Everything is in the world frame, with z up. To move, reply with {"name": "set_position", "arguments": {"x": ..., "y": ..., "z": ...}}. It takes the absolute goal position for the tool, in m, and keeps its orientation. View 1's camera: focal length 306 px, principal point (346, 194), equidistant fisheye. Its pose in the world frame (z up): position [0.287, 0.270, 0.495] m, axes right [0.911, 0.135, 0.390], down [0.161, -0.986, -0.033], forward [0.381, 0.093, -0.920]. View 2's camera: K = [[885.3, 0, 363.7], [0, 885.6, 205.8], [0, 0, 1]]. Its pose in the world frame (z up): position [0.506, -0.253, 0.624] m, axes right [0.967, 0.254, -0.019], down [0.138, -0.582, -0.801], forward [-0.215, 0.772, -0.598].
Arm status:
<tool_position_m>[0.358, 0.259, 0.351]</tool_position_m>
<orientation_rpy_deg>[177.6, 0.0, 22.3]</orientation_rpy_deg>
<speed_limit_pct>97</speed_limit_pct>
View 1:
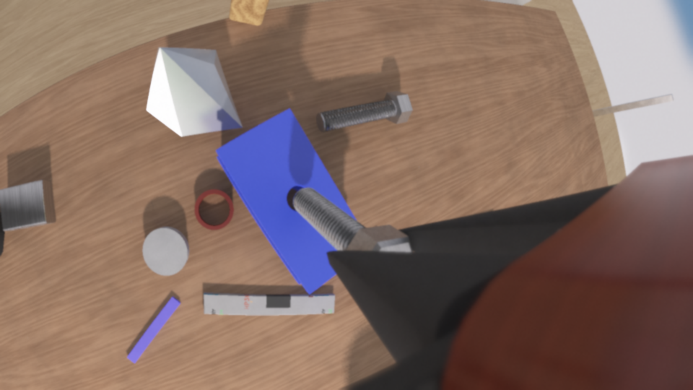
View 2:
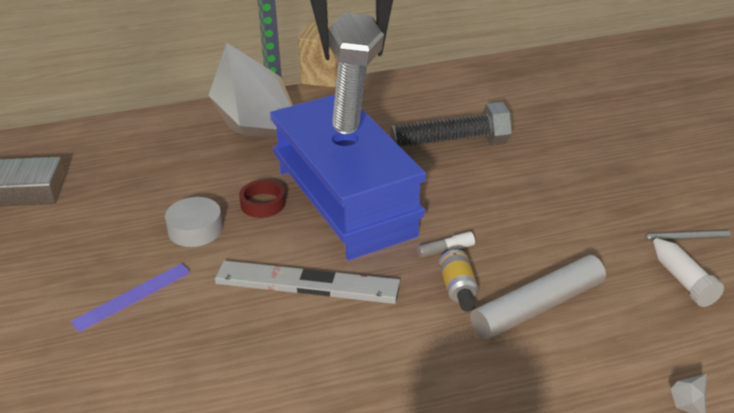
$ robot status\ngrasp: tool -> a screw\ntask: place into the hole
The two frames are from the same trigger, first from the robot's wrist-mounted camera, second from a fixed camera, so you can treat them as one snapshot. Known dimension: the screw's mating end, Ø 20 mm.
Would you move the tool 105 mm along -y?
{"name": "set_position", "arguments": {"x": 0.358, "y": 0.154, "z": 0.351}}
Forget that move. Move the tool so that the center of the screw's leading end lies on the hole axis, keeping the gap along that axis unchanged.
{"name": "set_position", "arguments": {"x": 0.357, "y": 0.260, "z": 0.351}}
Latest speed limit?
97%
